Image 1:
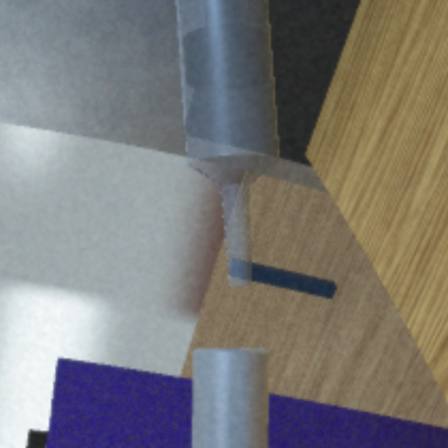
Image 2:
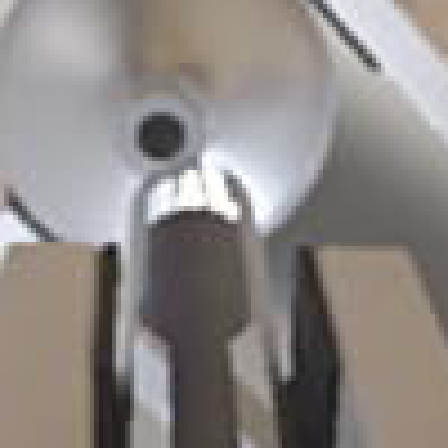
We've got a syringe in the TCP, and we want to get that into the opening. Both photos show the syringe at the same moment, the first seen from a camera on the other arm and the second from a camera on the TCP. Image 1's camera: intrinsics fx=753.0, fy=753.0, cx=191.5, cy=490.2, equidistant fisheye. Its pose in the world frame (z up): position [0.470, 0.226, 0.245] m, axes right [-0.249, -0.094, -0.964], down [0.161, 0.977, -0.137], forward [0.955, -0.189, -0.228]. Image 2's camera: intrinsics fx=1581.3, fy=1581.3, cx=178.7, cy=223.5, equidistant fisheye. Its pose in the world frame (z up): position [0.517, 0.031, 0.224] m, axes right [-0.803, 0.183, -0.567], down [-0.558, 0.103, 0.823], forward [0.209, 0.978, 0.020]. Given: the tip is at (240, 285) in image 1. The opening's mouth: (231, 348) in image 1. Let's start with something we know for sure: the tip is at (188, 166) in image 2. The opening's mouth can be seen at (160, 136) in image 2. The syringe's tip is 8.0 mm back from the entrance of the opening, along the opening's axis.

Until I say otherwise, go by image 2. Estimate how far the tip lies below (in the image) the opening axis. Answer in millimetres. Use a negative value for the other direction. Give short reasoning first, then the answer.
Tip at (188, 166), opening at (160, 136)
Gap along the axis ≈ 8.0 mm
Pushed straight in, it lands at (187, 150)
Its miss has a component of 13.8 px down in the image
Scale that way ≈ 9.44 px/mm
Offset = 13.8 / 9.44 = 1.5 mm
Answer: 1.5
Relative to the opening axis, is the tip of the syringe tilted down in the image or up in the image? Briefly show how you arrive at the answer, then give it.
Tip at (188, 166)
50 mm back along its center line: (202, 385)
If it were straight, that would be at (202, 318)
The difference has a component of 67.9 px down in the image
At about 13.72 px/mm, that's 67.9 / 13.72 = 4.9 mm
Its back end leans asin(4.9 / 50) = 6° that way, so its tip points up in the image
Answer: Up
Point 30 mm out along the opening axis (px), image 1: (232, 124)
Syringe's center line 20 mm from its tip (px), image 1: (231, 130)
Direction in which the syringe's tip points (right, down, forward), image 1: [0.06, 0.96, 0.27]
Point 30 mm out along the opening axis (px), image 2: (161, 203)
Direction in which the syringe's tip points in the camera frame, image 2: [-0.01, -0.34, 0.94]
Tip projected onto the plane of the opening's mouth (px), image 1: (240, 349)
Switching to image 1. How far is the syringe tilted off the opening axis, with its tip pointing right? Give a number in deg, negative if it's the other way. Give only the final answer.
4
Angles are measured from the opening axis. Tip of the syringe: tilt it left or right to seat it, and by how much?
Left by 4°
